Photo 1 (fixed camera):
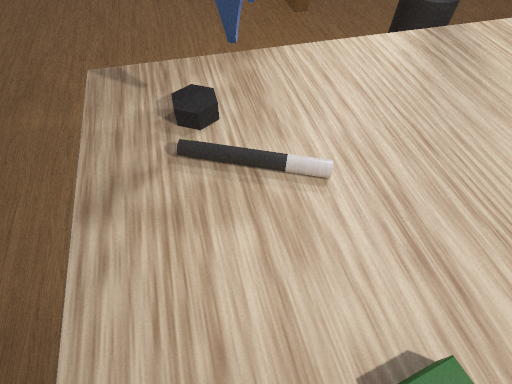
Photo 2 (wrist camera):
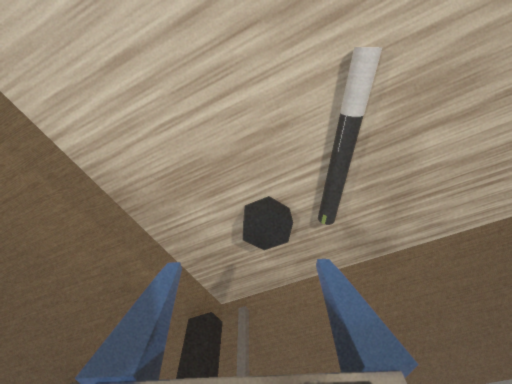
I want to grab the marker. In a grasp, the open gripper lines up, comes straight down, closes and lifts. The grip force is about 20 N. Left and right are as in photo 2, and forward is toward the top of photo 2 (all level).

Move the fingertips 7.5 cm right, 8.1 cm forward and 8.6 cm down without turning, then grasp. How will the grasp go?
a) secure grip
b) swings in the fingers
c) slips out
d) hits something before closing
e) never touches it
a
